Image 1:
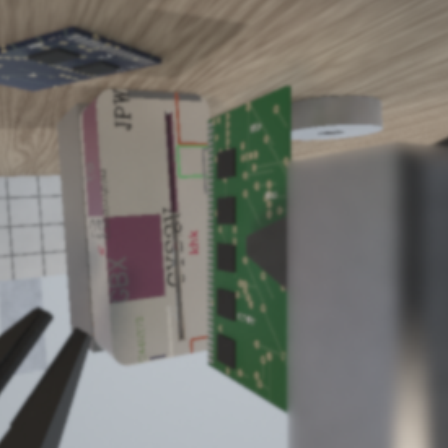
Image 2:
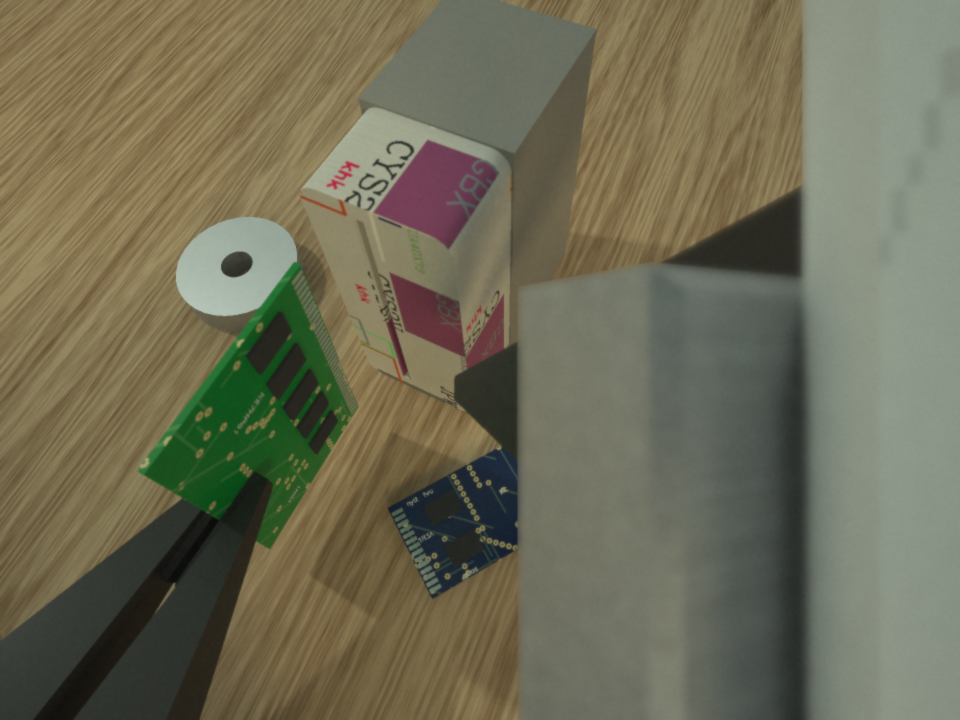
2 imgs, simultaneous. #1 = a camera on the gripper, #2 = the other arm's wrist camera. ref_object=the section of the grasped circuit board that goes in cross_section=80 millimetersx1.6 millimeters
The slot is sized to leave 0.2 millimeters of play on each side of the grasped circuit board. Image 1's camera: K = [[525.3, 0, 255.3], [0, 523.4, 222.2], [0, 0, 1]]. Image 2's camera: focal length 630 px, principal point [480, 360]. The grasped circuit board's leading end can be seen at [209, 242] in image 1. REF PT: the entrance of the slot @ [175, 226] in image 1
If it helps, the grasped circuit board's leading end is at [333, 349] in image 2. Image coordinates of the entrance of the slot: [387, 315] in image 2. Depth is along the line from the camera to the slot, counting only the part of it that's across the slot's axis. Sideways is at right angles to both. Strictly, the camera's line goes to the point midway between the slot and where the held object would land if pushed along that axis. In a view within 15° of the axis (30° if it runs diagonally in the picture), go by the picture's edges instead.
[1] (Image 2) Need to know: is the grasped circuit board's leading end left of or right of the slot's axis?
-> Left
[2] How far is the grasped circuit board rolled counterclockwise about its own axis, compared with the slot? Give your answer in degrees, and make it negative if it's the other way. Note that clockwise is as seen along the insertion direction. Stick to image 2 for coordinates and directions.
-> -4
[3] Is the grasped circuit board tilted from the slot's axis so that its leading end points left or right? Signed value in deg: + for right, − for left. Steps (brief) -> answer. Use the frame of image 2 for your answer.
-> Leading end at [333, 349]
30 mm back along its center line: [268, 446]
If it were straight, that would be at [266, 445]
The difference has a component of 2.5 px right
At about 4.16 px/mm, that's 2.5 / 4.16 = 0.6 mm
Its rear end leans asin(0.6 / 30) = 1° that way, so its leading end points left
Answer: -1
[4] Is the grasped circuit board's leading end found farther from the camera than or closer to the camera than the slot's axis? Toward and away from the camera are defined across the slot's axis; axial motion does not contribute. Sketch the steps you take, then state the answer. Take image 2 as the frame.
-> Image 2: leading end at [333, 349], slot at [387, 315]
Image 1: leading end at [209, 242], slot at [175, 226]
Let g be the gap along the axis, d the offset away from image 2's camera, and s the offset to the right in image 2
s ≈ -6.7 mm
In image 2 it looks 15.4 mm out along the axis: 0.93 g + 0.38 d + 0.01 s = 15.4
In image 1 it looks 4.9 mm across the axis (down is positive): -0.93 d - 0.36 s = 4.9
Solving: g = 17.7 mm, d = -2.7 mm
Answer: Closer
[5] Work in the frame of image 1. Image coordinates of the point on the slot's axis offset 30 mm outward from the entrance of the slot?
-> [210, 227]
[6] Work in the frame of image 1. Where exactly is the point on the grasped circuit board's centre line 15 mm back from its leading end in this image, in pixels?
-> [229, 244]
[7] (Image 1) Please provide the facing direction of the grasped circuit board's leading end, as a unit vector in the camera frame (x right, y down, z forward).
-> [-0.47, 0.00, 0.88]
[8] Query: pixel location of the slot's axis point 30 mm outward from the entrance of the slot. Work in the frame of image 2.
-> [328, 402]
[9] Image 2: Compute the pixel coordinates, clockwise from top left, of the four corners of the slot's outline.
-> [355, 224], [363, 227], [408, 376], [403, 374]
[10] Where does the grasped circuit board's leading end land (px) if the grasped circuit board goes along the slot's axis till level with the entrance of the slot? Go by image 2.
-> [369, 298]
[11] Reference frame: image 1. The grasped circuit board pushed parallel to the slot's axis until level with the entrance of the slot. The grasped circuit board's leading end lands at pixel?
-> [189, 240]
